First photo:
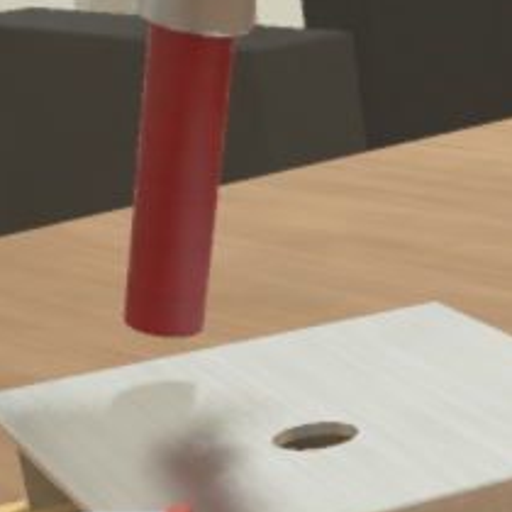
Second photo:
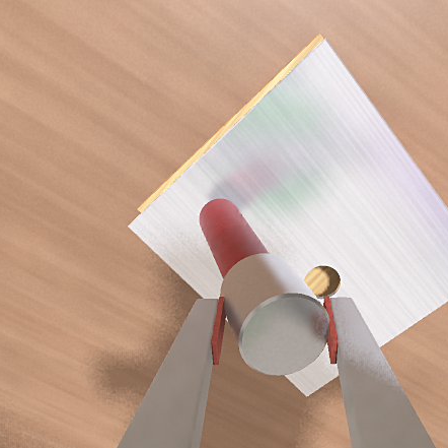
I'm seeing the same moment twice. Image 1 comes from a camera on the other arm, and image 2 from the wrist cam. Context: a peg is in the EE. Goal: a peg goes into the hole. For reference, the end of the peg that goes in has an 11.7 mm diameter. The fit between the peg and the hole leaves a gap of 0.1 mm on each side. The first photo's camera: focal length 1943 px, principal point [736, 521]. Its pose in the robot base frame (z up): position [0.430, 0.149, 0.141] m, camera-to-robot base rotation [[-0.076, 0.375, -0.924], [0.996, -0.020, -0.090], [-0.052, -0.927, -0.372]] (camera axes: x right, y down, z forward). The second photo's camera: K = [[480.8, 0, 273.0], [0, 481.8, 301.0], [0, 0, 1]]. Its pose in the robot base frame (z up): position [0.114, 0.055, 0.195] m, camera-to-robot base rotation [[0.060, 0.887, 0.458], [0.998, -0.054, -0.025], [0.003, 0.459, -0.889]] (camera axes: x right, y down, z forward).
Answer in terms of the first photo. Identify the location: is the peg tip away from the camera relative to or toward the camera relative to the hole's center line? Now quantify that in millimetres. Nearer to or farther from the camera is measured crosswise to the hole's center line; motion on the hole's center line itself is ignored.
Away, 34.7 mm
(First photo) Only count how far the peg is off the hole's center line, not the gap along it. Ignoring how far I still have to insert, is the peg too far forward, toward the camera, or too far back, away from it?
It's too far back.
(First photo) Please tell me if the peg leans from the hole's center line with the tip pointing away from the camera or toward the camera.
Away
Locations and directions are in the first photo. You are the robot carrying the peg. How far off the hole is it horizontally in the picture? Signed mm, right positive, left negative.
-18.6 mm
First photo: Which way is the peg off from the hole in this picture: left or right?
left
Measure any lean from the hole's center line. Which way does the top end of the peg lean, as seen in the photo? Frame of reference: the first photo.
Right
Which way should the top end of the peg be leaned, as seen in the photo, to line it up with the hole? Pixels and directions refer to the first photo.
Left
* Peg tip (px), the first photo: [163, 322]
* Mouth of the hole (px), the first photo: [315, 435]
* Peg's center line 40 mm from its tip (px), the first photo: [189, 61]
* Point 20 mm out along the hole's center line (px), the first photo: [295, 295]
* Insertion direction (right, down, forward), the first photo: [0.05, 0.93, 0.37]
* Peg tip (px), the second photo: [219, 218]
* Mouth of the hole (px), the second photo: [322, 282]
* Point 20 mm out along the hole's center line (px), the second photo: [328, 312]
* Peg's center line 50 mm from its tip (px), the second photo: [265, 299]
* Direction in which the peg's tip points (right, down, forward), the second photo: [-0.27, -0.46, 0.85]
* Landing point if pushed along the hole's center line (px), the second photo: [222, 209]
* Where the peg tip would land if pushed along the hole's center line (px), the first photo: [173, 383]
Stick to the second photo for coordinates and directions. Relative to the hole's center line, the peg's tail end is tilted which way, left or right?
Right
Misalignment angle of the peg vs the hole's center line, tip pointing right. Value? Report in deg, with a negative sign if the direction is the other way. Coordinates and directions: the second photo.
-16
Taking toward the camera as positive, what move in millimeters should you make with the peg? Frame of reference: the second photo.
-24.7 mm
